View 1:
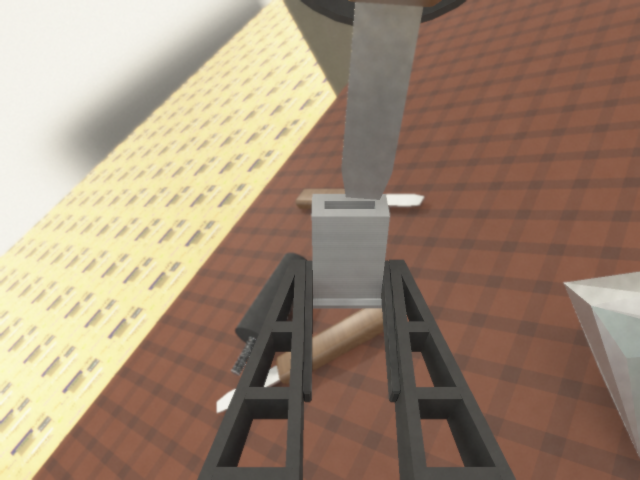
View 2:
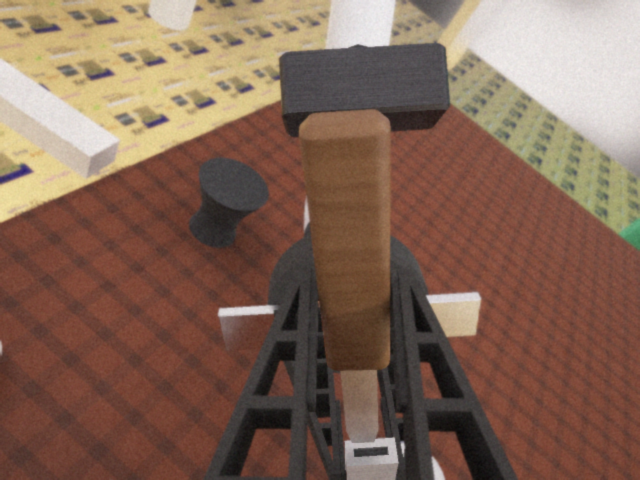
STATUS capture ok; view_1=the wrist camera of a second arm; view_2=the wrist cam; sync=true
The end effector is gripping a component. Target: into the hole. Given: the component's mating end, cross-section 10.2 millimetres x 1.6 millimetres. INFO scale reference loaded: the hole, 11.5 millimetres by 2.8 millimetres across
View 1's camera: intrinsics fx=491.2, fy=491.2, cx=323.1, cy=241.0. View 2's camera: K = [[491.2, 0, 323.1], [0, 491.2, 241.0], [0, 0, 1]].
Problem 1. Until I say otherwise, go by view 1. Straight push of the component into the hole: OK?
No. Swing the component's rear end 3 degrees left and 8 degrees to the far side, pivoting on its tip. Roll it 4 degrees counterclockwise, as seen from its rear end. Shift the component 3 mm left and 2 mm to the far side. Then push it straight in.
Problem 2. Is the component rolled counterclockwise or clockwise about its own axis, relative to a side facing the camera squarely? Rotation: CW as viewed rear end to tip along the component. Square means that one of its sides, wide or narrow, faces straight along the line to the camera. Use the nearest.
Counterclockwise
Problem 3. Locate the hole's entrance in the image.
(349,204)
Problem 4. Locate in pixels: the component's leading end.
(362,197)
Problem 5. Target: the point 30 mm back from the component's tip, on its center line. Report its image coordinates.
(380,69)
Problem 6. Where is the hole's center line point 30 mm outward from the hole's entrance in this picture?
(355,73)
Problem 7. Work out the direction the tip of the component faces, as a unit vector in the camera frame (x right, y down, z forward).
[-0.04, 0.65, 0.76]
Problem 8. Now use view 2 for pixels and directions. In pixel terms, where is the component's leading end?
(362,441)
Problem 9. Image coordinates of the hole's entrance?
(371,451)
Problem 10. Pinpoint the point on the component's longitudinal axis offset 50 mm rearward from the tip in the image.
(357,341)
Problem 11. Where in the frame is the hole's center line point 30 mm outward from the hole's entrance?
(374,411)
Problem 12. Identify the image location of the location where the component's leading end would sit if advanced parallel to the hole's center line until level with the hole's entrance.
(362,445)
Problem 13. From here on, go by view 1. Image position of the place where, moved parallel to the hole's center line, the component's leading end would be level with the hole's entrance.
(362,210)
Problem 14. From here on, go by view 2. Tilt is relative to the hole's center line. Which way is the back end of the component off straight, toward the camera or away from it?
Away from the camera, by 8°.
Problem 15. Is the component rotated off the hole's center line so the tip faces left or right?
Right
